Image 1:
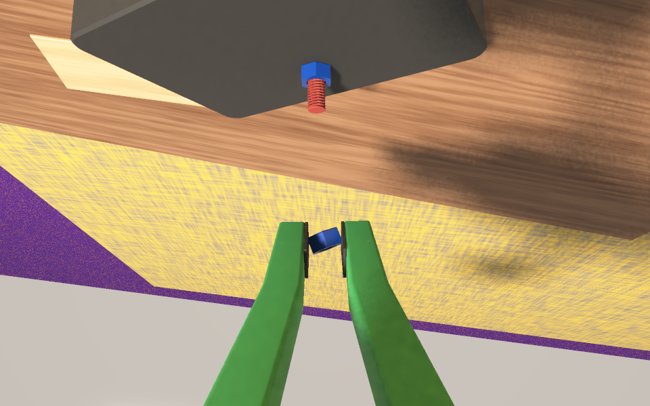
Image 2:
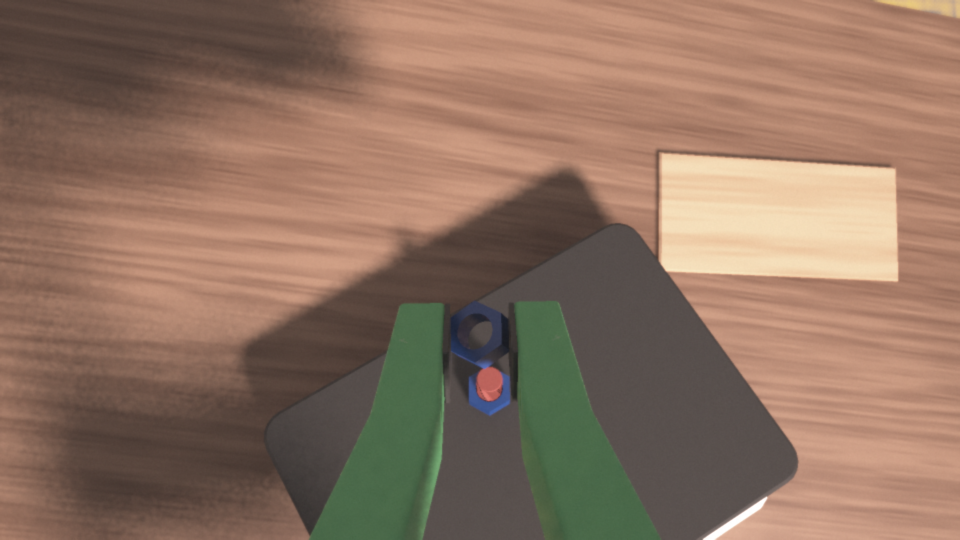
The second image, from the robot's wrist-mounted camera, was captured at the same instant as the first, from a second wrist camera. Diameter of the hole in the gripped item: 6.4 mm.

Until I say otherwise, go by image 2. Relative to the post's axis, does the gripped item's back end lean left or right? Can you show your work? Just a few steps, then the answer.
Leading end at (485,338)
10 mm back along its center line: (464,323)
If it were straight, that would be at (485,322)
The difference has a component of 20.8 px left
At about 6.04 px/mm, that's 20.8 / 6.04 = 3.4 mm
Its back end leans asin(3.4 / 10) = 20° that way, so its leading end points right
So: Left
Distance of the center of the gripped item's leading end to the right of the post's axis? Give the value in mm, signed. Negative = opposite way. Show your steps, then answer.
Leading end at (485,338), post at (489,379)
Gap along the axis ≈ 41.0 mm
Pushed straight on, it lands at (484,388)
Its miss has a component of 4.8 px left
Scale that way ≈ 4.46 px/mm
Offset = 4.8 / 4.46 = 1.1 mm
So: -1.1
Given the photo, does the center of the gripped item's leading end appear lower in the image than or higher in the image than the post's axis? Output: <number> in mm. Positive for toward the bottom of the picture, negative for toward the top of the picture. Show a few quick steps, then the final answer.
Leading end at (485,338), post at (489,379)
Gap along the axis ≈ 41.0 mm
Pushed straight on, it lands at (484,388)
Its miss has a component of 9.7 px toward the bottom of the picture
Scale that way ≈ 4.39 px/mm
Offset = 9.7 / 4.39 = 2.2 mm
So: 2.2
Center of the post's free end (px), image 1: (316,110)
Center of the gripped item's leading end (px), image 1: (321,233)
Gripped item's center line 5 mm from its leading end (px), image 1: (327,248)
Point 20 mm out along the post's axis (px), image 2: (490,356)
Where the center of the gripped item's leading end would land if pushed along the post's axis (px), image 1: (319,107)
